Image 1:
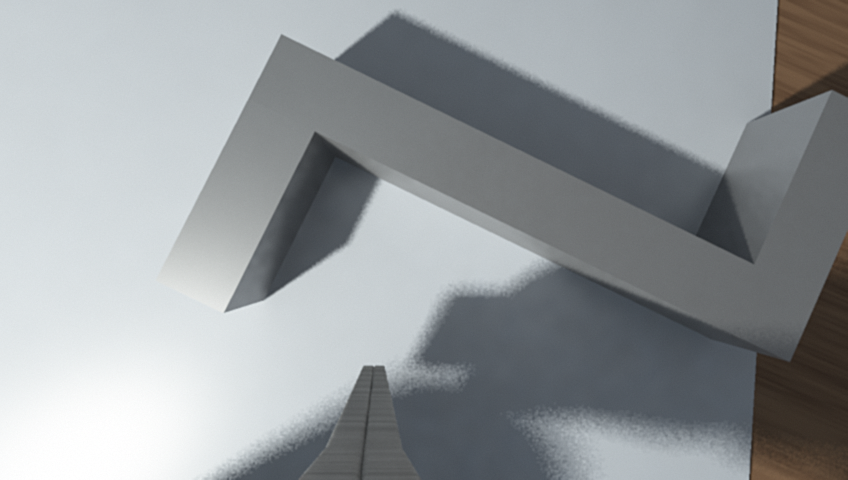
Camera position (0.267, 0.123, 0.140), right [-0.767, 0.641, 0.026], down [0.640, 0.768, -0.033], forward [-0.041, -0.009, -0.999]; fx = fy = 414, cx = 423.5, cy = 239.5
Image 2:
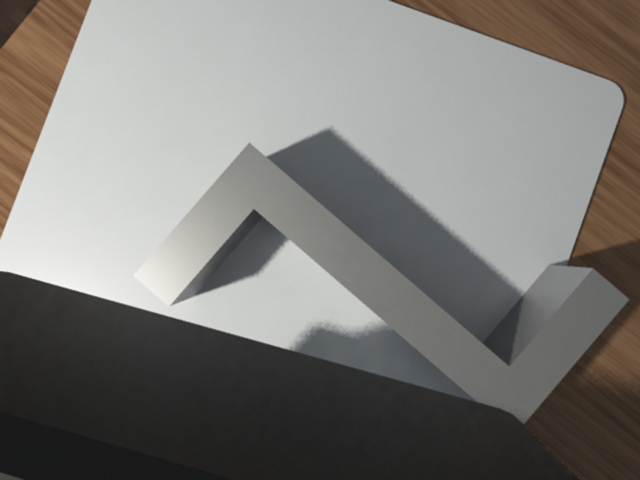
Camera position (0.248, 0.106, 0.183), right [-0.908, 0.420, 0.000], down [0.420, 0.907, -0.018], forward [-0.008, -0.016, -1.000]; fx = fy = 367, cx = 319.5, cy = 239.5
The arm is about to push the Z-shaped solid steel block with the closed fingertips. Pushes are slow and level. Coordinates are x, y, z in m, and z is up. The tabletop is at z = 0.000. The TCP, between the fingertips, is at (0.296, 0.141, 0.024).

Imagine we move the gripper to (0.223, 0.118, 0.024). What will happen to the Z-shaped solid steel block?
It slides, and turns clockwise by about 10° (seen from above).

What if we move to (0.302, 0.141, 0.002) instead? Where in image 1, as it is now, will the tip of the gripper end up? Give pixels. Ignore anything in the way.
(367, 365)

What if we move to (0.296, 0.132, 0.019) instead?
(357, 341)
